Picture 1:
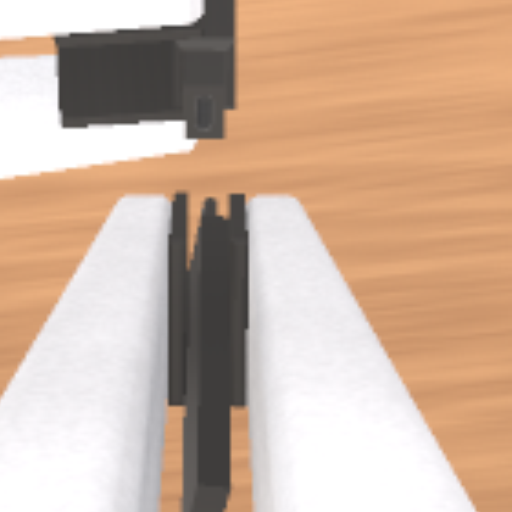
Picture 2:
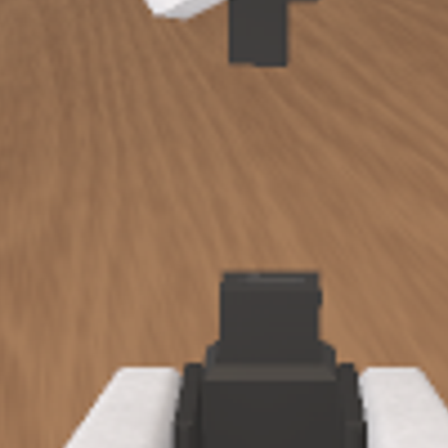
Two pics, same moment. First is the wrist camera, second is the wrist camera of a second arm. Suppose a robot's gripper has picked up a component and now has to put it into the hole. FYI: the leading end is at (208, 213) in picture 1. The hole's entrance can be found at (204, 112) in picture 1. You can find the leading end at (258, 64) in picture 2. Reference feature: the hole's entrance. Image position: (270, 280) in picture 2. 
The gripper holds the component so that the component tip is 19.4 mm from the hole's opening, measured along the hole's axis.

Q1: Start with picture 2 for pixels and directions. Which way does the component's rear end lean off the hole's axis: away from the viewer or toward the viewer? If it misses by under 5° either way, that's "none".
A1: none
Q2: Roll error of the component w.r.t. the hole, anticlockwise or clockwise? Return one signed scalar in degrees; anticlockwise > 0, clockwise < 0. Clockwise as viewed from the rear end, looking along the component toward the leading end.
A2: -9
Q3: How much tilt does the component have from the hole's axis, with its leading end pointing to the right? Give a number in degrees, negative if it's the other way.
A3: 0
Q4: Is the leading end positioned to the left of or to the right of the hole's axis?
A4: left
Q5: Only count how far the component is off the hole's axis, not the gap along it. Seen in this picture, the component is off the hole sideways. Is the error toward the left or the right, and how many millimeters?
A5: Toward the left, 1 mm
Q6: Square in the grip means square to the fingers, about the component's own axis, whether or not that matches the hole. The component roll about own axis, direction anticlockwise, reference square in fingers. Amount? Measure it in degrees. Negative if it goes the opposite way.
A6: -9
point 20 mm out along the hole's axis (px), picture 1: (202, 224)
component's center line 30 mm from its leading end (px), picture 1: (206, 425)
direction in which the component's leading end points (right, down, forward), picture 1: [0.00, -0.60, 0.80]
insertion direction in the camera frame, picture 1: [0.00, -0.60, 0.80]
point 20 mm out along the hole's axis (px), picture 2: (271, 59)
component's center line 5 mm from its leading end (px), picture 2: (258, 6)
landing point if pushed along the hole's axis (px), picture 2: (257, 278)
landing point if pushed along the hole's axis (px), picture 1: (209, 105)
